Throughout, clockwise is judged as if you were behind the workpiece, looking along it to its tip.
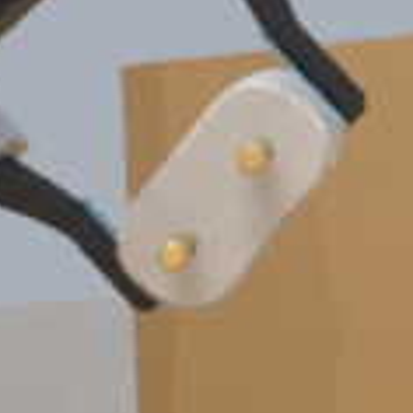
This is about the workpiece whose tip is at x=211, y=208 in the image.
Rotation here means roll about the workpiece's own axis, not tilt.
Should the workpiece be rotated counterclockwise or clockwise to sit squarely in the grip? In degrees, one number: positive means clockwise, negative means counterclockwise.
-7.7
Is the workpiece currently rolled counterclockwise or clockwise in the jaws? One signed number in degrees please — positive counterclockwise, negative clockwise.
-7.7
